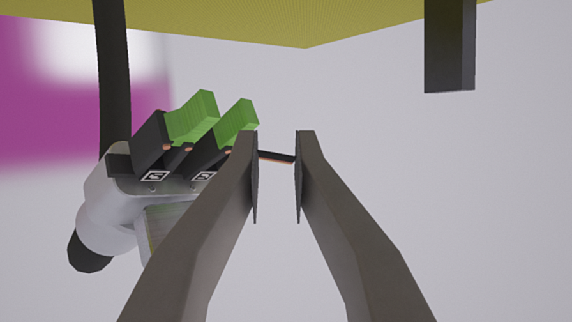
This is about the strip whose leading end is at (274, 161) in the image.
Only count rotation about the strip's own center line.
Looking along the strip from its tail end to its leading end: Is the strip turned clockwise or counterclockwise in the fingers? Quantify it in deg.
Clockwise, 10°
